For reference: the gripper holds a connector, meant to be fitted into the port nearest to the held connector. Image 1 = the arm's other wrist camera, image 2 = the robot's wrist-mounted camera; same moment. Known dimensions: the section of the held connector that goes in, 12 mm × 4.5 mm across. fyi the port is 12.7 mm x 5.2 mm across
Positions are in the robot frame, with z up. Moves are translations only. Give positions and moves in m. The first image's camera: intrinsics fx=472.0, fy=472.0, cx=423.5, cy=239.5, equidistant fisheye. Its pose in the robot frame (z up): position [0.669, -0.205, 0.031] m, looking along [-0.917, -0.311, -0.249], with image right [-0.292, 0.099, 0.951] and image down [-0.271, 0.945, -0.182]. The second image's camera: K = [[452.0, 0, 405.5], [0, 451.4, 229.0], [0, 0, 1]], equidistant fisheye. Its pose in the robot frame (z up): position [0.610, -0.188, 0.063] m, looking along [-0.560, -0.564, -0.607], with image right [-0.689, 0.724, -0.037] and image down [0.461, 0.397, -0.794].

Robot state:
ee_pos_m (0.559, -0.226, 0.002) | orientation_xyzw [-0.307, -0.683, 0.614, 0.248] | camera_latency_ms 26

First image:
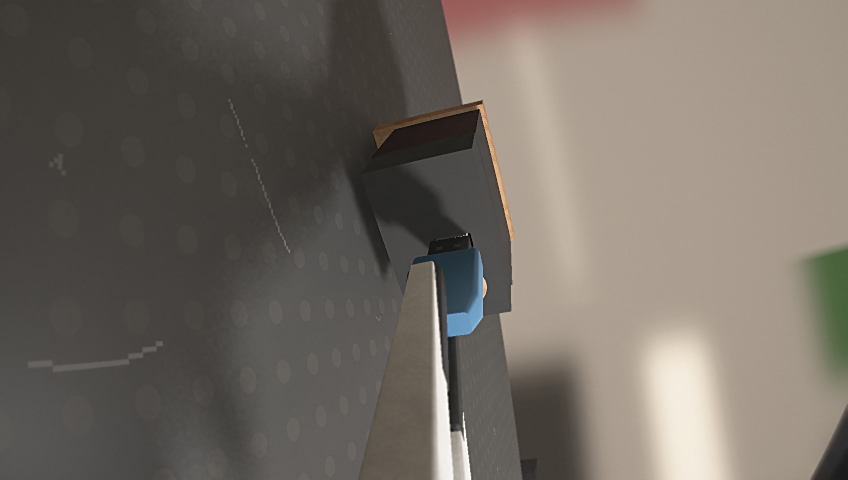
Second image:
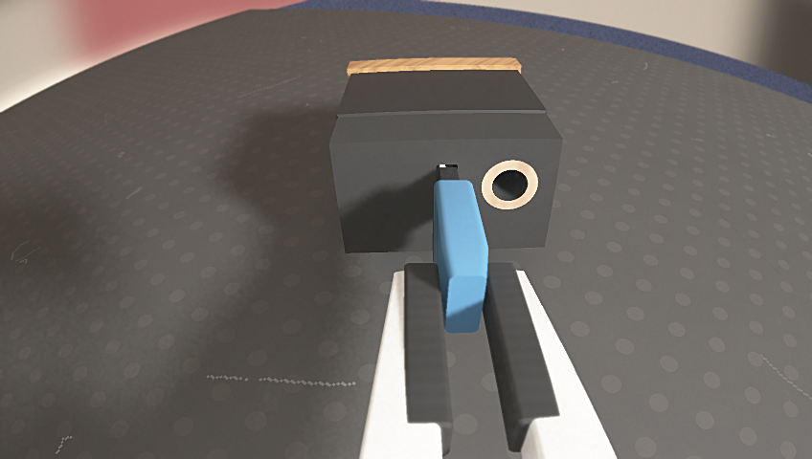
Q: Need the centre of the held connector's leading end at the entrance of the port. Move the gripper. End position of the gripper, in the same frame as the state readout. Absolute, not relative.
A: (0.559, -0.226, 0.002)
